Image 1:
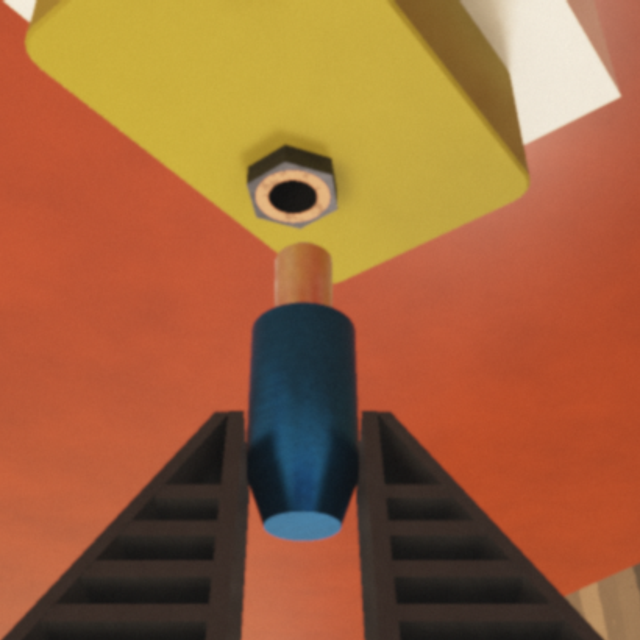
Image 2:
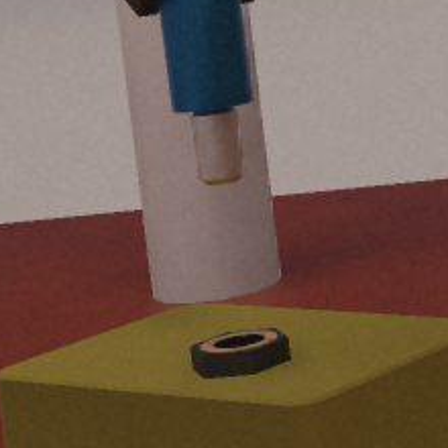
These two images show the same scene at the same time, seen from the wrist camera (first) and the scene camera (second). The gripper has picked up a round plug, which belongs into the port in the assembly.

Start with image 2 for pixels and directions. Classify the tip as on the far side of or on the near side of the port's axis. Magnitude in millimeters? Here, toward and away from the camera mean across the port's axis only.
15.7 mm to the far side

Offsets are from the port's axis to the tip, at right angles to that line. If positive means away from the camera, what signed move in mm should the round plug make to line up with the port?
-15.7 mm

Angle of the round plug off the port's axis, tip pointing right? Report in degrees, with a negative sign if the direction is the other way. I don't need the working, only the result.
0
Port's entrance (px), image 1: (292, 197)
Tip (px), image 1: (303, 255)
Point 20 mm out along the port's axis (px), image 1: (292, 287)
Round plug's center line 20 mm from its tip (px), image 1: (303, 370)
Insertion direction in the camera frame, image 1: [0.00, -0.86, 0.51]
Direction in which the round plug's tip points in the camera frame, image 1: [0.00, -0.85, 0.53]
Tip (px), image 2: (223, 182)
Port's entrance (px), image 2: (239, 341)
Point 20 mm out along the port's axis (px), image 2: (225, 229)
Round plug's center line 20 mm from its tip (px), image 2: (209, 72)
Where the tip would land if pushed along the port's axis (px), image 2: (240, 320)
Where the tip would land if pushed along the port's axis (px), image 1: (303, 130)

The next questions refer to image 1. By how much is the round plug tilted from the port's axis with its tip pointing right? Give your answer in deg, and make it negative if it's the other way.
0

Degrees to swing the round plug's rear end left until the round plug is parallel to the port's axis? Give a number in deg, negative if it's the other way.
0
